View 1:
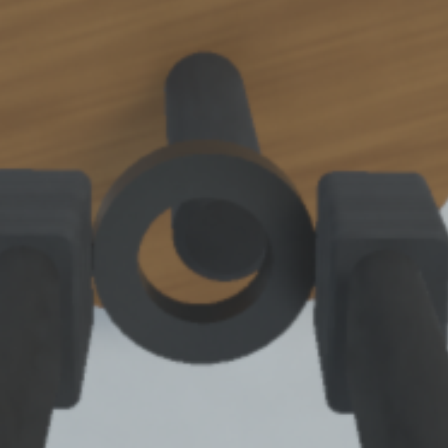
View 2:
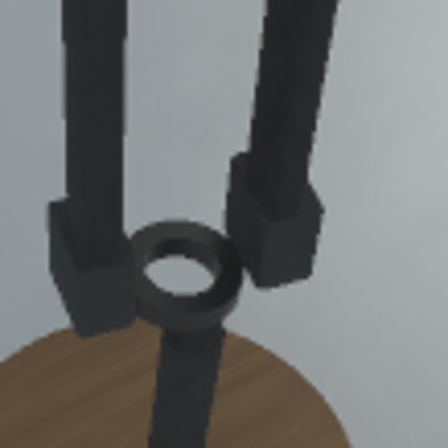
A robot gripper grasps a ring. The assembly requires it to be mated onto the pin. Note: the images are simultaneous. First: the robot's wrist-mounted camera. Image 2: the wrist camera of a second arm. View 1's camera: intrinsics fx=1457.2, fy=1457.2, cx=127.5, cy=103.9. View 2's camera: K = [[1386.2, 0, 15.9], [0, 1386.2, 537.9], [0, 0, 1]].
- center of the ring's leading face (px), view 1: [201, 243]
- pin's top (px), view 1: [226, 237]
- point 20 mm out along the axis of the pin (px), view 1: [238, 317]
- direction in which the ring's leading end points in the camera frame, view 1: [-0.04, -0.28, 0.96]
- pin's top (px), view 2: [194, 325]
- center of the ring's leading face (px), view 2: [178, 284]
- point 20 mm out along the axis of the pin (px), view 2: [206, 246]
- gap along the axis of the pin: 9 mm
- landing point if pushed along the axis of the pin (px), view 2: [173, 317]
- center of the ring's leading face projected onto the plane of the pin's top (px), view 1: [198, 212]
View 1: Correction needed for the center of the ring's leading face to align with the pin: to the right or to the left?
right
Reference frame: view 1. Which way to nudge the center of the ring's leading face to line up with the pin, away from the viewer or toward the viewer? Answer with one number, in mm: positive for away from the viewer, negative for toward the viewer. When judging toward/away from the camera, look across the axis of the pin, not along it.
3
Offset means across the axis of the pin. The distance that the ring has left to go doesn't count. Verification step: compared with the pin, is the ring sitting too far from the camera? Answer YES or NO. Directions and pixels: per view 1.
NO
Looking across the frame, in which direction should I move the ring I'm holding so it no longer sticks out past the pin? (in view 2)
To the right.
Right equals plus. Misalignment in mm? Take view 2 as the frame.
-4 mm
